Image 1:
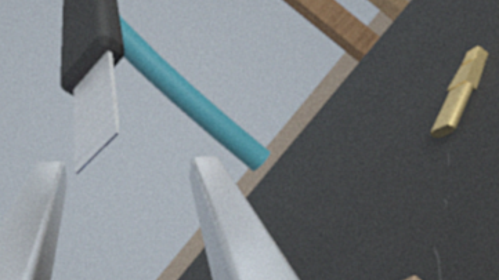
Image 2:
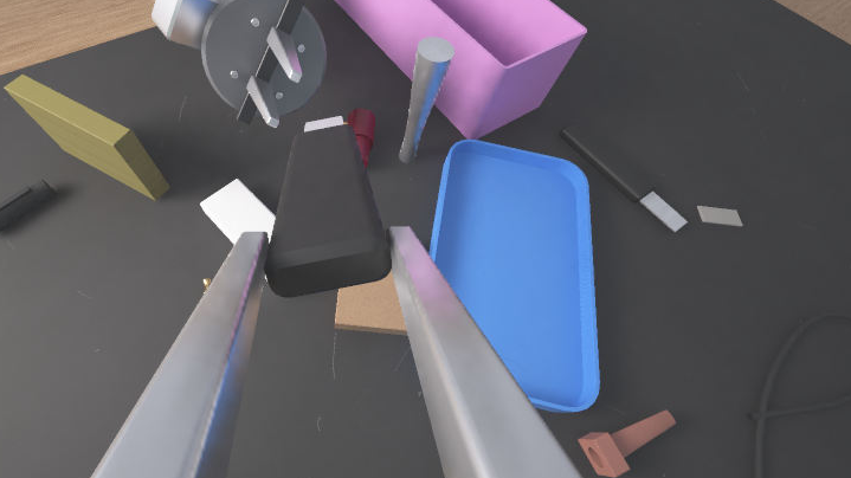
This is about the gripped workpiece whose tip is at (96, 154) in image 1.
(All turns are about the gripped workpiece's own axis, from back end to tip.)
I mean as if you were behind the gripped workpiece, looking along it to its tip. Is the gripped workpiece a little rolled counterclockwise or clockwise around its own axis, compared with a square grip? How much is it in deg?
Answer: Counterclockwise, 10.2 degrees
